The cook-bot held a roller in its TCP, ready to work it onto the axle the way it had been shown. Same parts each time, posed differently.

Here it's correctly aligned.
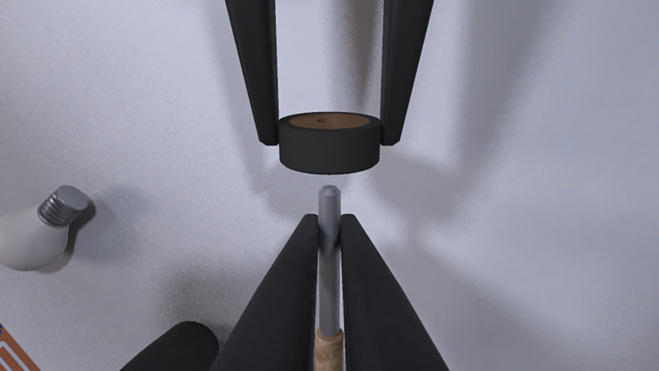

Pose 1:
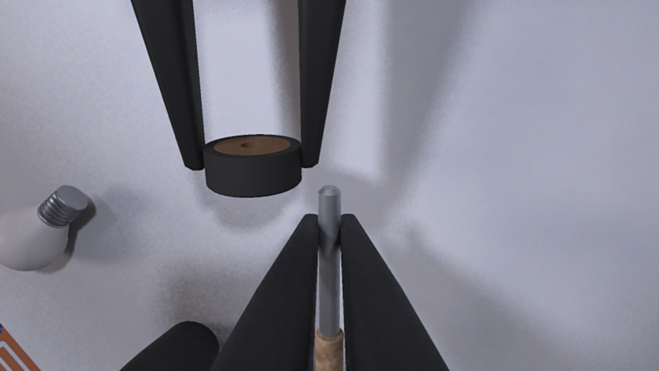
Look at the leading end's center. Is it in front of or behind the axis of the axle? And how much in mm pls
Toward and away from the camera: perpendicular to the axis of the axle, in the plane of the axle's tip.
9 mm behind

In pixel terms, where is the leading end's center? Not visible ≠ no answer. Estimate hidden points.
(254, 181)

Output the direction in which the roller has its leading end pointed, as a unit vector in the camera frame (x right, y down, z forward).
[0.00, 0.94, 0.34]

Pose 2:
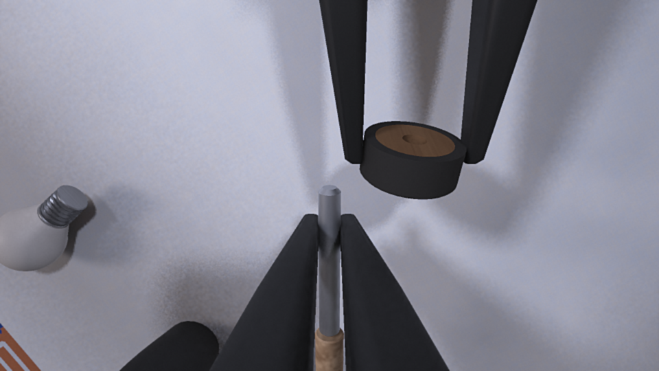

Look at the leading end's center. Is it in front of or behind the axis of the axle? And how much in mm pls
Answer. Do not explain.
5 mm behind

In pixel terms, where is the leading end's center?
(407, 175)

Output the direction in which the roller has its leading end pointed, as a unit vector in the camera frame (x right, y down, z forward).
[-0.09, 0.87, 0.49]
